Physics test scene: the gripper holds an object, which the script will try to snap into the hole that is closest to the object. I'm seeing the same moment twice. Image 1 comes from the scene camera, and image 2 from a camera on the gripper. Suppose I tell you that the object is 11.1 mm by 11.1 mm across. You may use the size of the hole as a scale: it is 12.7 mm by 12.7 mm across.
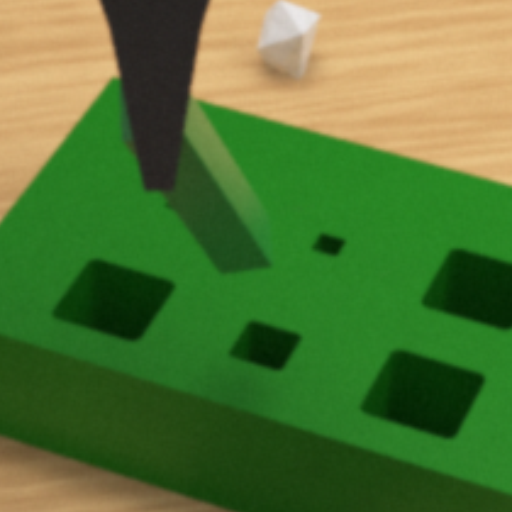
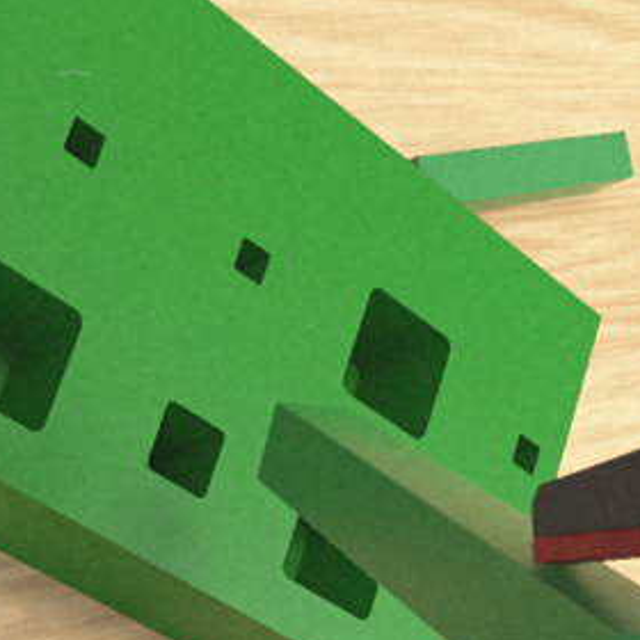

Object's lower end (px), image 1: (244, 245)
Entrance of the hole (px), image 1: (265, 345)
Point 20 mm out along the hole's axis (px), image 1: (267, 274)
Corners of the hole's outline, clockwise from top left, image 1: (250, 319), (303, 335), (281, 372), (226, 355)
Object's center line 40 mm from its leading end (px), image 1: (194, 171)
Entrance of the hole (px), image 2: (186, 449)
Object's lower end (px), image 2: (303, 444)
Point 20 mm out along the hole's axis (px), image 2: (269, 426)
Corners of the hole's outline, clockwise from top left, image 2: (169, 397), (227, 433), (203, 501), (144, 466)
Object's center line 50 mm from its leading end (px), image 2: (514, 597)
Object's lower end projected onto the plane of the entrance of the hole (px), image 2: (162, 479)
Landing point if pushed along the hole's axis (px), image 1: (242, 361)
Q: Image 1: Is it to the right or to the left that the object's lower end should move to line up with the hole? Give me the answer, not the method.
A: Right
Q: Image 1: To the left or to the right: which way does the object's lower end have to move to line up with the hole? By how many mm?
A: Right, 5 mm
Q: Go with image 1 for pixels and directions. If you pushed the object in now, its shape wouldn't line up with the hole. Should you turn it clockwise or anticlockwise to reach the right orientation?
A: Turn it clockwise.
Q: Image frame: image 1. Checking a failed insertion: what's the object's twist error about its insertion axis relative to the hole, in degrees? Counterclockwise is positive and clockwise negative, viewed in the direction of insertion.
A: 24°
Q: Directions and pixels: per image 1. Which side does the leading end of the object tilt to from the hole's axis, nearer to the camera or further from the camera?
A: Further
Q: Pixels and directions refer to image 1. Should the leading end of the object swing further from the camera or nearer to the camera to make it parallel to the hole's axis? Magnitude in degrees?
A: Nearer, 29°
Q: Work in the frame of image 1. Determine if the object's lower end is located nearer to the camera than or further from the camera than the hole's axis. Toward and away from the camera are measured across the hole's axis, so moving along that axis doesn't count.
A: Nearer
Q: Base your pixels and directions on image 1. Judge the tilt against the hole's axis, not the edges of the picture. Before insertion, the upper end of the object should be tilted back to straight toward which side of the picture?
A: Right
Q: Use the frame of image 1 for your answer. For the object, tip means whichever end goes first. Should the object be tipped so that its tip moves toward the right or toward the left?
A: Its tip should move toward the left.
